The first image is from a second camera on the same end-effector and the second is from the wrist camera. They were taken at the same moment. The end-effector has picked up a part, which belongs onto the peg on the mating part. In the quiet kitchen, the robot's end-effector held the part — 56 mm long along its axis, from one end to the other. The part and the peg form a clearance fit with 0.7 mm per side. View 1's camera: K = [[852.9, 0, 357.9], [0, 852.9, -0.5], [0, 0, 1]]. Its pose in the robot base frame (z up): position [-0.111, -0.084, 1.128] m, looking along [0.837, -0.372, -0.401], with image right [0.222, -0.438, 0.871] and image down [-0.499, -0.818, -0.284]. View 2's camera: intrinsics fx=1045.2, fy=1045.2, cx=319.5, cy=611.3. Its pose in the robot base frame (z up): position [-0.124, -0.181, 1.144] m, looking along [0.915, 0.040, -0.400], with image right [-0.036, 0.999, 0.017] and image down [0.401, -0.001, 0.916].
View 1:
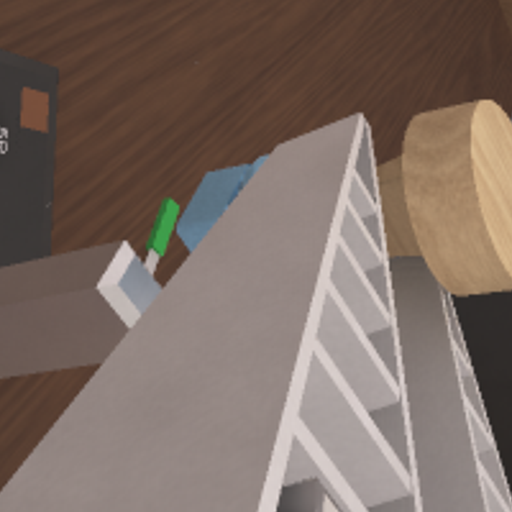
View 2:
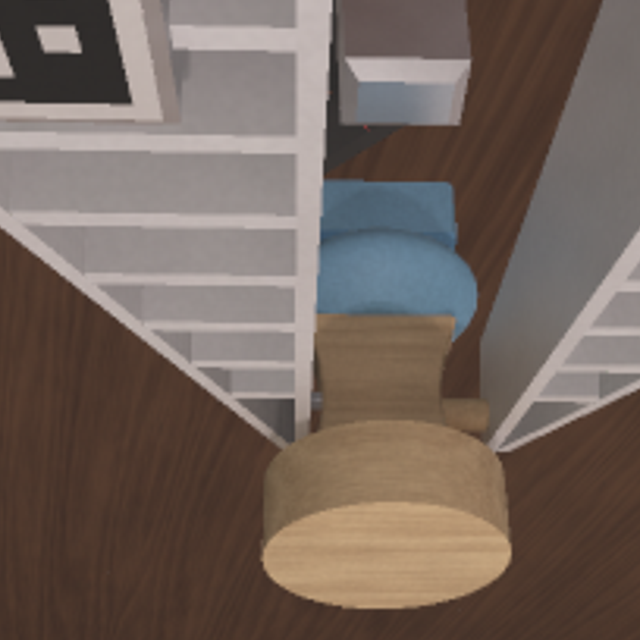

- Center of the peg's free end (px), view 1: (146, 295)
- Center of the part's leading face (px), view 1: (219, 240)
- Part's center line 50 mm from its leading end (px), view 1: (472, 197)
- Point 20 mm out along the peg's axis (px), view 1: (242, 277)
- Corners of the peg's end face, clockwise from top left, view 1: (135, 254), (174, 306), (158, 336), (117, 284)
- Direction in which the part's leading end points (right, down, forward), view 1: [-0.87, 0.26, 0.42]
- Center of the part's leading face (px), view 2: (373, 220)
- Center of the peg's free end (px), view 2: (404, 103)
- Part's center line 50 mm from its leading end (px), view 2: (384, 516)
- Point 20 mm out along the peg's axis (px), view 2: (412, 215)
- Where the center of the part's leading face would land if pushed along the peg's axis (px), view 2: (372, 183)
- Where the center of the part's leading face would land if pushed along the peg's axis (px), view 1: (189, 247)
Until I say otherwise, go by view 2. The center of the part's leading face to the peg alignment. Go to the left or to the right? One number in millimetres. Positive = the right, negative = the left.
5
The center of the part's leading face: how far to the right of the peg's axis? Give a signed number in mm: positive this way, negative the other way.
-5
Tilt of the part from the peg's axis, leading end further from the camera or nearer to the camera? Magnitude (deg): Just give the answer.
Further, 2°
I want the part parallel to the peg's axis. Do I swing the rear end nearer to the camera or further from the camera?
Further
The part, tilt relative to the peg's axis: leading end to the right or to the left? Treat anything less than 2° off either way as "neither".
neither
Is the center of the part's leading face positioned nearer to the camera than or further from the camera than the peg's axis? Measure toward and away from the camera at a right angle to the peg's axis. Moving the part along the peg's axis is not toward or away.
Further
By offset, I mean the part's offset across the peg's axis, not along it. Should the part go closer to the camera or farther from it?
Closer
